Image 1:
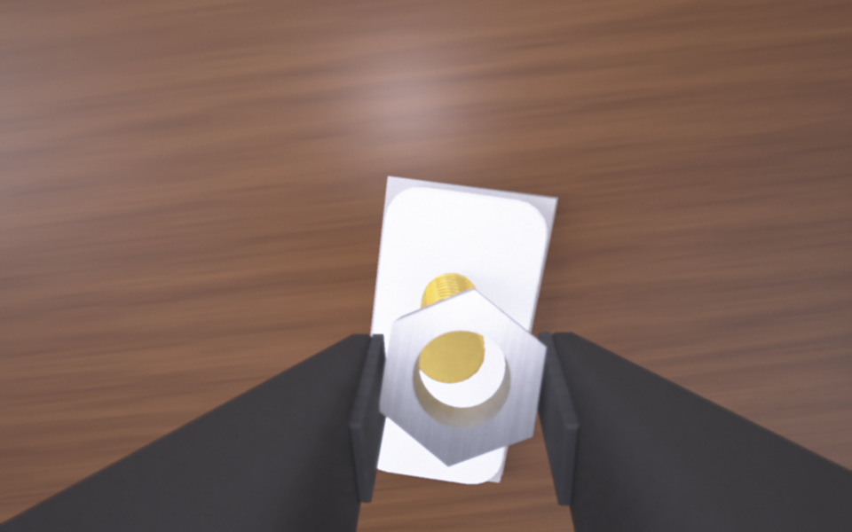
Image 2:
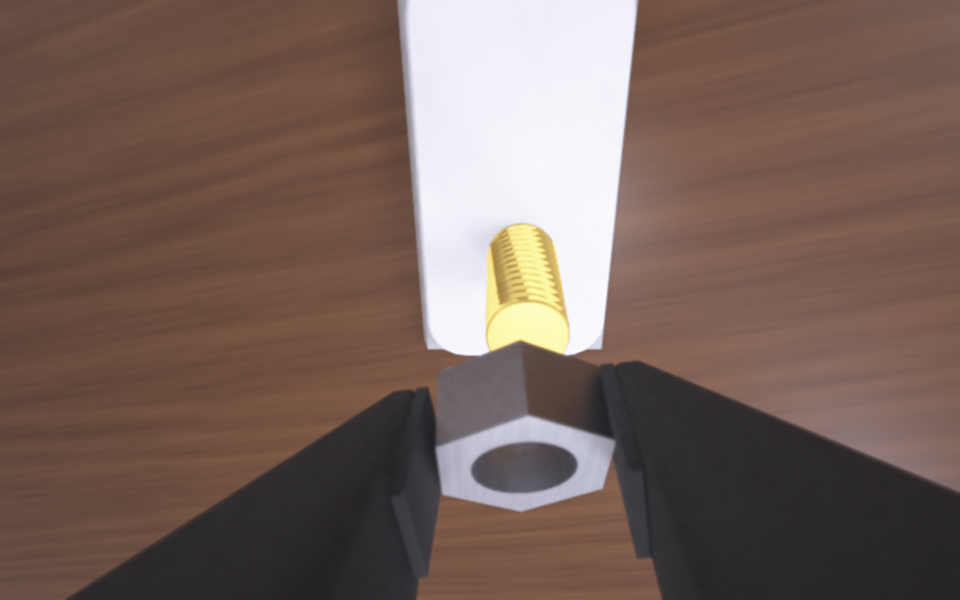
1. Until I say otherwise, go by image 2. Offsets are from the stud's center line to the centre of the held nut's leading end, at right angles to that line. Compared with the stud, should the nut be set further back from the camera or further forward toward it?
Further forward
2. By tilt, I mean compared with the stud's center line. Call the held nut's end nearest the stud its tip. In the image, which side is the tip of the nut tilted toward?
Left
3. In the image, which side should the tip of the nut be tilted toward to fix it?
Right
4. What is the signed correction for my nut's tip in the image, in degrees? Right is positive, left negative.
2°
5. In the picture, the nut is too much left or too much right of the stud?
Too much left
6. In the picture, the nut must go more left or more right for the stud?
More right
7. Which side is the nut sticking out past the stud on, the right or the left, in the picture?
left
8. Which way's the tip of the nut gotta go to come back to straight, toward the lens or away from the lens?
Away
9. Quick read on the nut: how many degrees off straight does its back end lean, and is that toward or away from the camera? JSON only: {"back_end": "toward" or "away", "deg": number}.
{"back_end": "away", "deg": 16}
